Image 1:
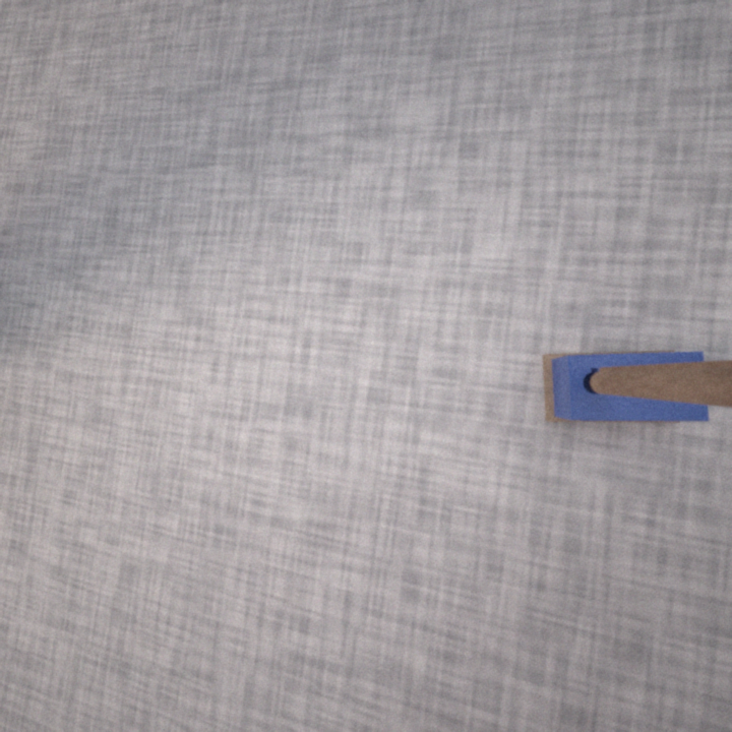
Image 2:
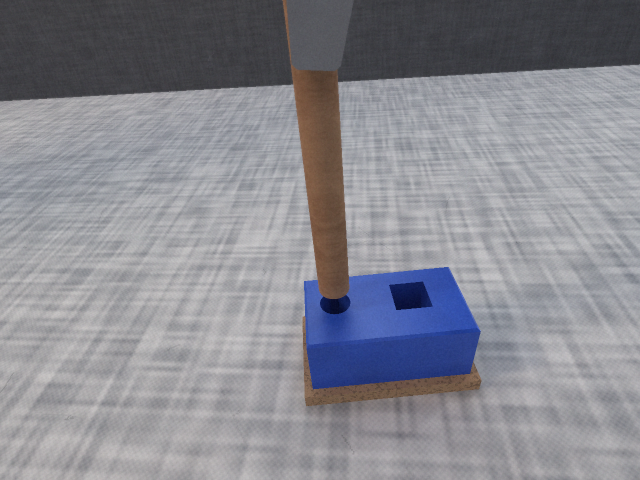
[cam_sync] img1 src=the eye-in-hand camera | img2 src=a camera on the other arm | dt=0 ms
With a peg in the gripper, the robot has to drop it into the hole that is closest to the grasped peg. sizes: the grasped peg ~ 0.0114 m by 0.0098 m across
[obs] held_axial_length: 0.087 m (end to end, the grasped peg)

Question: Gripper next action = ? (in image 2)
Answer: It's lined up and straight, so guide it straight in.
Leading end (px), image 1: [602, 382]
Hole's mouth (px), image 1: [595, 382]
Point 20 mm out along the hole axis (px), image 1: [620, 382]
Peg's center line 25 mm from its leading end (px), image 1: [638, 383]
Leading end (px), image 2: [334, 288]
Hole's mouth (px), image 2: [335, 302]
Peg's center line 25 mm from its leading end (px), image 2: [328, 226]
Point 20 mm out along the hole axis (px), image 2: [331, 256]
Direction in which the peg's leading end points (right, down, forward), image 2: [0.09, 0.78, 0.62]
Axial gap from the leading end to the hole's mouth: 7 mm
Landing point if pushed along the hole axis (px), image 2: [335, 302]
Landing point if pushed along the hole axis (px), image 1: [595, 382]
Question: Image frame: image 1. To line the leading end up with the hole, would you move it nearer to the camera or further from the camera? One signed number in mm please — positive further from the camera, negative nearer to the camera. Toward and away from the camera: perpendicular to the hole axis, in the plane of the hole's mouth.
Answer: 0
